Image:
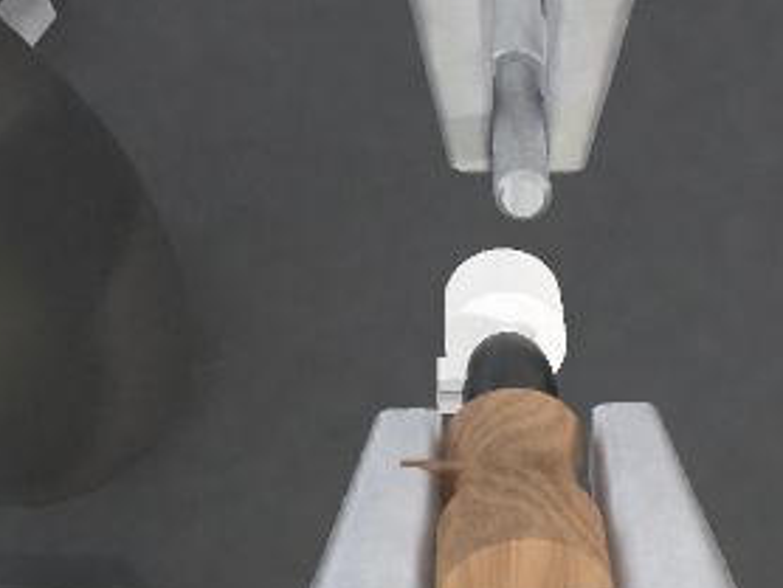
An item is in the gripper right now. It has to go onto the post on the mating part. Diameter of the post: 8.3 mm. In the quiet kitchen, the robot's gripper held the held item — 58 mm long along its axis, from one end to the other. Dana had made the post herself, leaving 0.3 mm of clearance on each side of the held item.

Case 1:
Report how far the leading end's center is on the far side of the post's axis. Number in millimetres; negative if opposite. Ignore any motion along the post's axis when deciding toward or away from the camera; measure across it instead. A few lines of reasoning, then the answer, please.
Leading end at [502, 299], post at [523, 198]
Gap along the axis ≈ 30.0 mm
Pushed straight on, it lands at [498, 194]
Its miss has a component of 4.9 px towards the camera
Scale that way ≈ 6.2 px/mm
Offset = 4.9 / 6.2 = 0.8 mm
=> -0.8
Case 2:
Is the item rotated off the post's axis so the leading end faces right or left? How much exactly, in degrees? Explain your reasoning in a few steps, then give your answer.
Leading end at [502, 299]
50 mm back along its center line: [521, 552]
If it were straight, that would be at [511, 558]
The difference has a component of 10.7 px right
At about 10.23 px/mm, that's 10.7 / 10.23 = 1.0 mm
Its rear end leans asin(1.0 / 50) = 1° that way, so its leading end points left
=> 1° left
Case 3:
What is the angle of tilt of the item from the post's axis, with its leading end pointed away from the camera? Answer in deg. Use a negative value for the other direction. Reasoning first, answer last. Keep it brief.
If it were straight, the item would be seen about 30° from end-on
It's seen about 30° from end-on
Its rear end leans 30 - 30 = 0°
=> 0
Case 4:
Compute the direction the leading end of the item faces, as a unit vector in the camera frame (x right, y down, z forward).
[-0.07, -0.56, 0.83]
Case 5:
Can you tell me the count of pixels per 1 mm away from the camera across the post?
6.2
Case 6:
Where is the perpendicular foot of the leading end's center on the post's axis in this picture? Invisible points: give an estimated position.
[530, 303]
